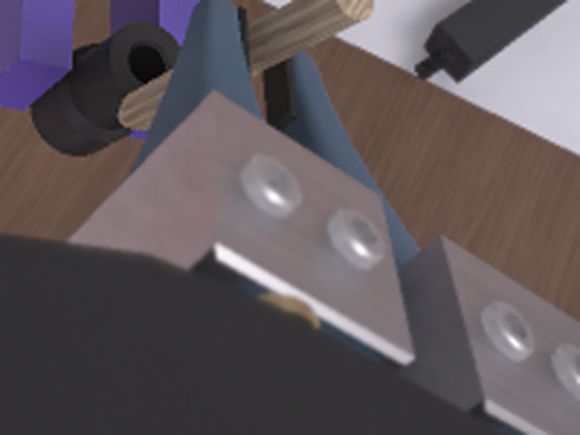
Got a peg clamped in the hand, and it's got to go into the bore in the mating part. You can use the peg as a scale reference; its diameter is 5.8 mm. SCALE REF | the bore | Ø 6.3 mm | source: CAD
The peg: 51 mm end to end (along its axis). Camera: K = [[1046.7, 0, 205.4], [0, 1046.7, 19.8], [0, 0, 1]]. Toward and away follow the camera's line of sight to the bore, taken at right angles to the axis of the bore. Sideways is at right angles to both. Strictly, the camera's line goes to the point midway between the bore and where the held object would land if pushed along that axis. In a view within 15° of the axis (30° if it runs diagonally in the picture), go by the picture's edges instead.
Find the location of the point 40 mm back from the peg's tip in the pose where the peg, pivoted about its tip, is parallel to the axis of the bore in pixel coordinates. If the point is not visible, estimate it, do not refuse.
(293, 25)

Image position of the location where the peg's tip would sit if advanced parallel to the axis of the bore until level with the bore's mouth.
(127, 117)

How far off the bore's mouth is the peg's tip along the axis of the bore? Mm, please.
0.2 mm

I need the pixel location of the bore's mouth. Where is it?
(149, 63)

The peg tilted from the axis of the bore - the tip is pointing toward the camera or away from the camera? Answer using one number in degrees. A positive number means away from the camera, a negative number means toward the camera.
+1

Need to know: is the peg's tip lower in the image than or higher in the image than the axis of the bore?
lower

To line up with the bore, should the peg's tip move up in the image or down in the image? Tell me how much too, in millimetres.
up, 5.3 mm

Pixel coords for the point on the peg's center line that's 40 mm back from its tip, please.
(292, 28)

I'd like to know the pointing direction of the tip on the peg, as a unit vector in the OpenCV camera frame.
[-0.54, 0.33, 0.77]

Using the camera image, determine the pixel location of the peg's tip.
(127, 117)

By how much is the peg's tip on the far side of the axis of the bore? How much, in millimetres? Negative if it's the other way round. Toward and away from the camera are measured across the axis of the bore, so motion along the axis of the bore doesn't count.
-8.5

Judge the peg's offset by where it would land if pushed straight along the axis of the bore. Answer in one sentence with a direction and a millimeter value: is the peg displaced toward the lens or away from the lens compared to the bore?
It is displaced 8.5 mm toward the lens.
